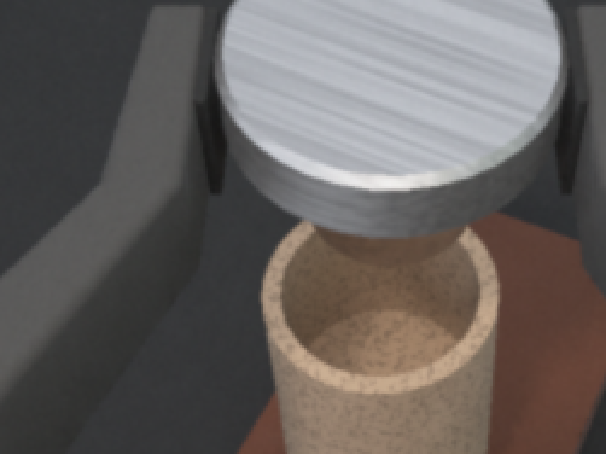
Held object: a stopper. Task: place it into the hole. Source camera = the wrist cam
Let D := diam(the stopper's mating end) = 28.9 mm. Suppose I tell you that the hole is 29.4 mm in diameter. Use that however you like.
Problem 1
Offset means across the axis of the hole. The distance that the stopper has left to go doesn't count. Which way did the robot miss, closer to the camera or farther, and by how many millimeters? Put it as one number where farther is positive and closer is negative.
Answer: -2.2 mm

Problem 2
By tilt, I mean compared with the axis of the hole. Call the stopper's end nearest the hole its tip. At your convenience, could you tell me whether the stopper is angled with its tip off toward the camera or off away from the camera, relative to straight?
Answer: Away

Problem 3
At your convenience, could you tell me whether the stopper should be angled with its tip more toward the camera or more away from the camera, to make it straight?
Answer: Toward

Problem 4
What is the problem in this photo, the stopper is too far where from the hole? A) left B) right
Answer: B

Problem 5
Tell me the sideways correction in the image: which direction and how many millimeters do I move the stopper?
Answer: Left, 1.8 mm

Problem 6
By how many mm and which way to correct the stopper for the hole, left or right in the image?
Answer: 1.8 mm left
